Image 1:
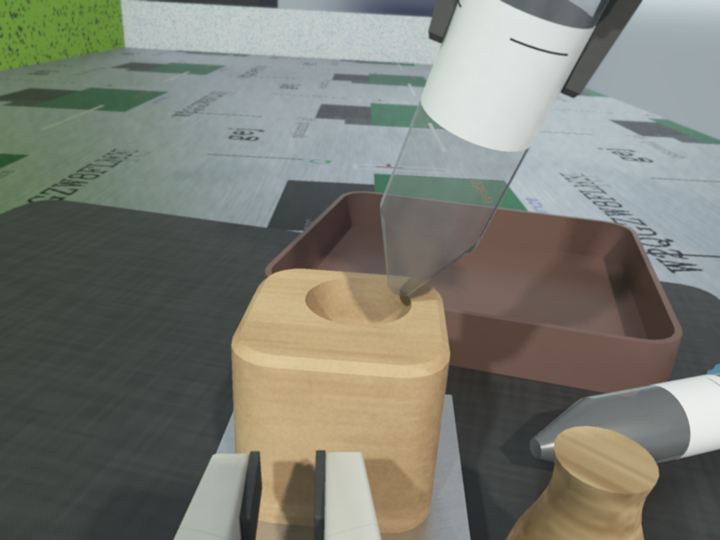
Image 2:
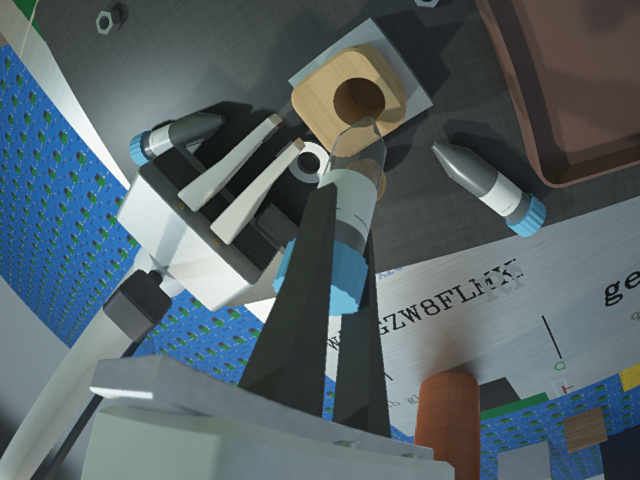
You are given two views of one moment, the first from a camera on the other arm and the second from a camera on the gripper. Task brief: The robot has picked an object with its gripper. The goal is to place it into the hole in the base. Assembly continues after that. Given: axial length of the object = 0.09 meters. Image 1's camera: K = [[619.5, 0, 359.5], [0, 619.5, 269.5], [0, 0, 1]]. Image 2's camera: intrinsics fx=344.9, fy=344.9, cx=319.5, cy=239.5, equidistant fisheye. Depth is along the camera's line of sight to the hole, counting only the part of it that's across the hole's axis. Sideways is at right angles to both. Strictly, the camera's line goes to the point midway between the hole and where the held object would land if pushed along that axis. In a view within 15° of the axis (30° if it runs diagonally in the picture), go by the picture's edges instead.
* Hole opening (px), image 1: x=358, y=300
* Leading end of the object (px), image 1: x=399, y=287
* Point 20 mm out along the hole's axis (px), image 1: x=363, y=219
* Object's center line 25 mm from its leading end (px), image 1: x=439, y=201
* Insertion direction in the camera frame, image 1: [-0.05, 0.92, 0.40]
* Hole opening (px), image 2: x=359, y=102
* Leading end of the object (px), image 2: x=368, y=121
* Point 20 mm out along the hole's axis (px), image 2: x=352, y=112
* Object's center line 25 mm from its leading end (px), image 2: x=358, y=156
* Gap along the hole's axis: 4.1 mm
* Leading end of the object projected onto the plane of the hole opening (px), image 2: x=369, y=118
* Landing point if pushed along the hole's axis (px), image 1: x=398, y=303

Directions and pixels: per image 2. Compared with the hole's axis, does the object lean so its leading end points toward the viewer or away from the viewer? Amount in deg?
20° toward

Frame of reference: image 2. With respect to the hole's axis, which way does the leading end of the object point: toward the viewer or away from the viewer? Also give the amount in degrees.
20° toward

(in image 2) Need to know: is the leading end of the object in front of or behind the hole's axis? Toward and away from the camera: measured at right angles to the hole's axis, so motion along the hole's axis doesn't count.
Behind

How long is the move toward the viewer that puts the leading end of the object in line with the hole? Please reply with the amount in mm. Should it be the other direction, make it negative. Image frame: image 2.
4.3
